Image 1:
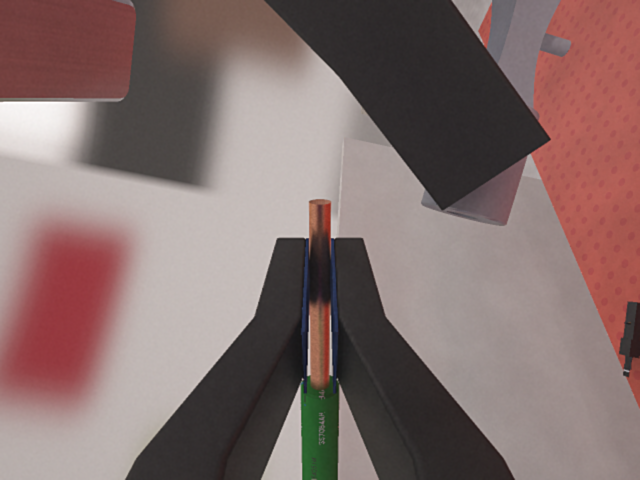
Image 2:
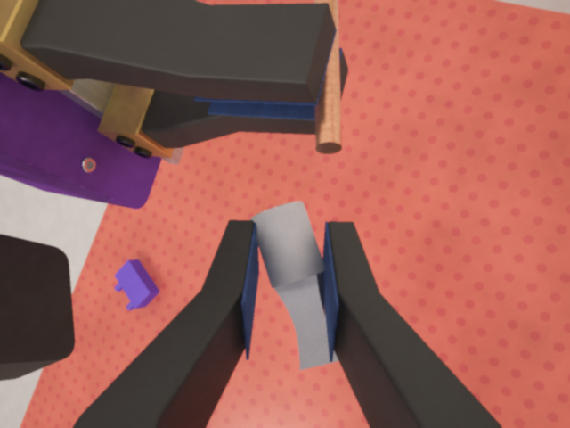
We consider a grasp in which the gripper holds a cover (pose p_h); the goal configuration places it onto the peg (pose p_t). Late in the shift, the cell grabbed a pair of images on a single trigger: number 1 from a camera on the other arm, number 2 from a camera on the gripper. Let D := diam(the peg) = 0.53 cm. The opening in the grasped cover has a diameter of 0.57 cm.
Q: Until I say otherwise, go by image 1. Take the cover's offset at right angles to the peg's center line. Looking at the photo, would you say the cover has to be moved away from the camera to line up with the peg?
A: Yes
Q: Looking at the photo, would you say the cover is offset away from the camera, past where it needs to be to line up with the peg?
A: No
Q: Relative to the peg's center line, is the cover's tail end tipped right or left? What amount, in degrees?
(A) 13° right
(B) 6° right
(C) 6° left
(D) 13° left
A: A
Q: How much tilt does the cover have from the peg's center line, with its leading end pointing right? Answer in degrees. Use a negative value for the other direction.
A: -13
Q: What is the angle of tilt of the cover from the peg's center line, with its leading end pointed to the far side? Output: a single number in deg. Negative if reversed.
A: -17
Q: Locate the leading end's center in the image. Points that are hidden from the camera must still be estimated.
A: [461, 215]
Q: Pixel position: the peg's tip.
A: [319, 201]
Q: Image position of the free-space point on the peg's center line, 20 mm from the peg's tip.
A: [319, 113]
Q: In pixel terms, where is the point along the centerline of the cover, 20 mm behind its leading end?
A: [493, 109]
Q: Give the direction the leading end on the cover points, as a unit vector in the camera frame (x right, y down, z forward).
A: [-0.26, 0.96, 0.07]
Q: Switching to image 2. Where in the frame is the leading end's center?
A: [276, 210]
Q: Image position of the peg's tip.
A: [328, 148]
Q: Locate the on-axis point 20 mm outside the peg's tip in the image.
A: [330, 246]
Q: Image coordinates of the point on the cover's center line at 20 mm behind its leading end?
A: [299, 279]
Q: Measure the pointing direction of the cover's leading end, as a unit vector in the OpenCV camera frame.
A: [-0.31, -0.94, 0.12]
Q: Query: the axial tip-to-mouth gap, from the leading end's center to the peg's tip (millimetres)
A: 2.9
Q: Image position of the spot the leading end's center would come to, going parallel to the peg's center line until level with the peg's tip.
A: [276, 200]
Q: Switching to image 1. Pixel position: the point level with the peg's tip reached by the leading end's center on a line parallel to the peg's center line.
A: [460, 230]
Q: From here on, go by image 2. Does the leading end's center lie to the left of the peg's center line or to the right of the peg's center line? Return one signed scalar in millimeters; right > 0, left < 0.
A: -12.0
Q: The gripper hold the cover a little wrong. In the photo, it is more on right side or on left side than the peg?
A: Left side
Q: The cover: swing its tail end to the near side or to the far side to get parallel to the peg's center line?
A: near side
